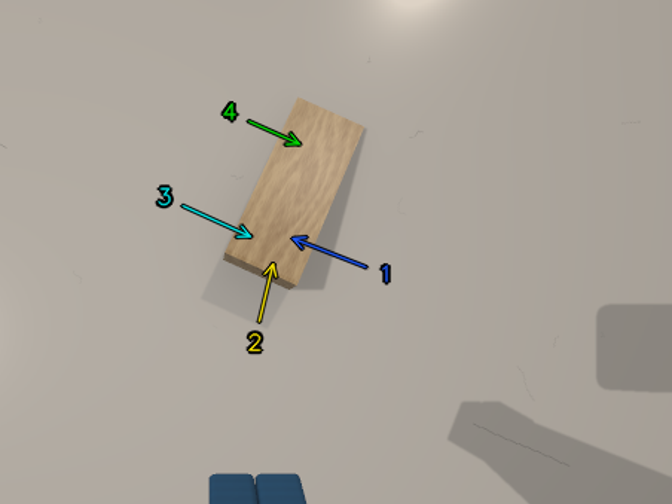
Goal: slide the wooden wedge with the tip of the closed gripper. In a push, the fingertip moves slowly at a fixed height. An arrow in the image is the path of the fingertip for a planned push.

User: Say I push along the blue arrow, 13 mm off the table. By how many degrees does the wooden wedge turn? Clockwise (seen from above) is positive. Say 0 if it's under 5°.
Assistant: 18
